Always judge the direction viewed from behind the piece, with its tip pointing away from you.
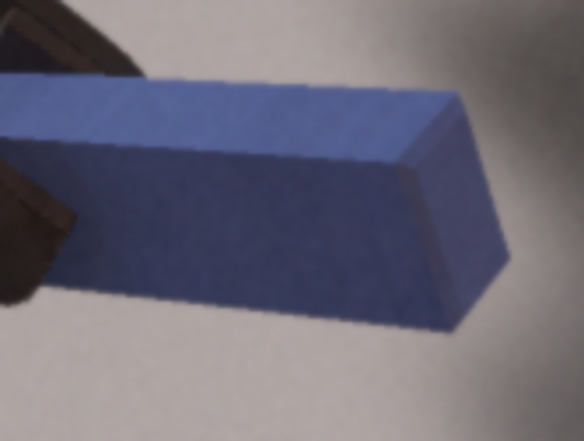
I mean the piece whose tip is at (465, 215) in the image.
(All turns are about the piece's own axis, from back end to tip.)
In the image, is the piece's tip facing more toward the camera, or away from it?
toward
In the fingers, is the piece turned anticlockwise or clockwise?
anticlockwise
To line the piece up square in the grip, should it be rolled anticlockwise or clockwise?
clockwise
